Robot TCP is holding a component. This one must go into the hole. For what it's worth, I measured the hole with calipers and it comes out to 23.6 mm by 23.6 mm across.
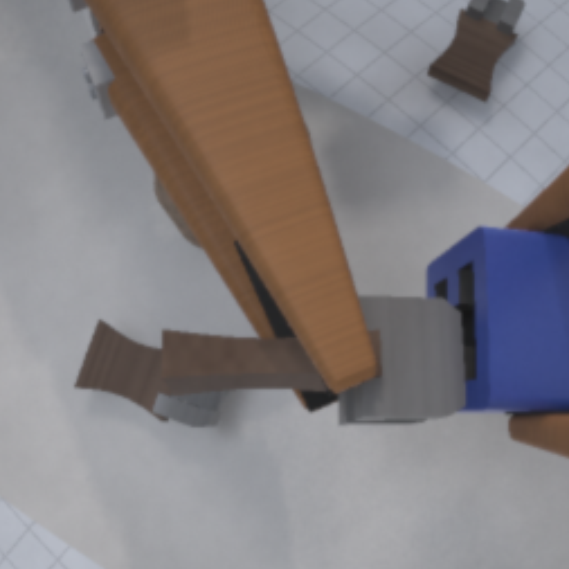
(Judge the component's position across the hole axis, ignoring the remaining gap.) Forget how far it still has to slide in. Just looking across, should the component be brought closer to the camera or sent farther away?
farther away
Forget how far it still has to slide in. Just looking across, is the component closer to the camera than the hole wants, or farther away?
closer
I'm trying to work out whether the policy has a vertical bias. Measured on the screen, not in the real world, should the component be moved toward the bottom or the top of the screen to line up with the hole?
Top
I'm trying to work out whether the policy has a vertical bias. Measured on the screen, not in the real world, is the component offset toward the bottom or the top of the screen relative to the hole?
Bottom
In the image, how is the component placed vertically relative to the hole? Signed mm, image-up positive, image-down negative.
-8.2 mm
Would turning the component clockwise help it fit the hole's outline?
Yes.
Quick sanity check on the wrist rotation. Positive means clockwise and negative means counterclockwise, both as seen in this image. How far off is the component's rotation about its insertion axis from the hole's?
-4.3°
